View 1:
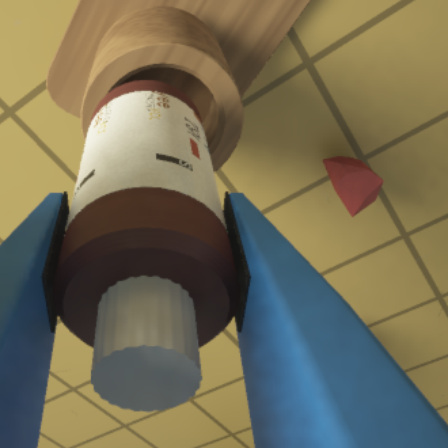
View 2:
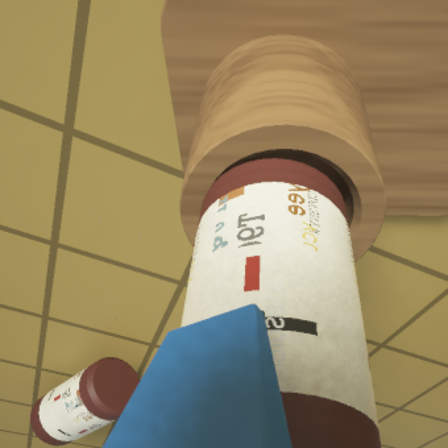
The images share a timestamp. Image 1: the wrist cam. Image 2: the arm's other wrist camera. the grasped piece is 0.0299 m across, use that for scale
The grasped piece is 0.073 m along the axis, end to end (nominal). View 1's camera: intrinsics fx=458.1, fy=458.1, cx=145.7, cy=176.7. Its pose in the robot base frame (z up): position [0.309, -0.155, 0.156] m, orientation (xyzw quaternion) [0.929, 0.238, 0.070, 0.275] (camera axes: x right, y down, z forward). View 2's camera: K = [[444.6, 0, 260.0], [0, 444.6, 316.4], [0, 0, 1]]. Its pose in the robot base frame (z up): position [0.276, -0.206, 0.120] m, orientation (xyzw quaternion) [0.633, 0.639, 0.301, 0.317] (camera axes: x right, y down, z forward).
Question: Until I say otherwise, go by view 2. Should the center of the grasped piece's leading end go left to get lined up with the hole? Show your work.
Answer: Leading end at (273, 217), hole at (281, 220)
Gap along the axis ≈ 3.6 mm
Pushed straight in, it lands at (273, 206)
Its miss has a component of 8.7 px left
Scale that way ≈ 4.62 px/mm
Offset = 8.7 / 4.62 = 1.9 mm
Final answer: no
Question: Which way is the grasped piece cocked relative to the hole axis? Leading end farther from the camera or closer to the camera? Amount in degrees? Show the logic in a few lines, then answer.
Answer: If it were straight, the grasped piece would be seen about 39° from end-on
It's seen about 39° from end-on
Its back end leans 39 - 39 = 0°
Final answer: 0 degrees
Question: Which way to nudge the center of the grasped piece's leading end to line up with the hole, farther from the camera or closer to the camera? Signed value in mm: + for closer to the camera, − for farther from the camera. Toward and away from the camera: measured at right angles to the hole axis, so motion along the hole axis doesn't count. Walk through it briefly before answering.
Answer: View 2: leading end at (273, 217), hole at (281, 220)
View 1: leading end at (146, 130), hole at (162, 124)
Let g be the gap along the axis, d the offset away from view 2's camera, and s the offset to the right in view 2
s ≈ -1.9 mm
In view 2 it looks -0.7 mm out along the axis: 0.64 g + 0.77 d + 0.01 s = -0.7
In view 1 it looks -4.3 mm across the axis (right is positive): 0.85 d + 0.52 s = -4.3
Solving: g = 3.6 mm, d = -3.9 mm
Final answer: -3.9
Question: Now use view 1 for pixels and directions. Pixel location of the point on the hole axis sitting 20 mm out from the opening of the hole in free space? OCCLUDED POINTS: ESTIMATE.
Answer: (164, 162)
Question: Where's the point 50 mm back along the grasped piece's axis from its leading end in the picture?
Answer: (146, 260)
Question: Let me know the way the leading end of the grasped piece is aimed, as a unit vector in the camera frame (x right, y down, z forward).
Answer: [0.00, -0.54, 0.84]
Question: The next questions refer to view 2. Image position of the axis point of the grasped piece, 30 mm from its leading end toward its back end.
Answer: (271, 333)
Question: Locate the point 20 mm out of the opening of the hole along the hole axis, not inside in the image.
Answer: (282, 288)
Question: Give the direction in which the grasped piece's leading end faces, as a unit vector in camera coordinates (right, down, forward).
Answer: [0.02, -0.79, 0.62]
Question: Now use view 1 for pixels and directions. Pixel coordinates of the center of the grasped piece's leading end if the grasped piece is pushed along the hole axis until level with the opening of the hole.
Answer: (146, 124)
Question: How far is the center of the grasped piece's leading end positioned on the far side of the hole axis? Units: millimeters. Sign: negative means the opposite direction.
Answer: -0.3
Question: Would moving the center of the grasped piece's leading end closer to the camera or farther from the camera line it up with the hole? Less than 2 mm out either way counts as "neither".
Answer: neither
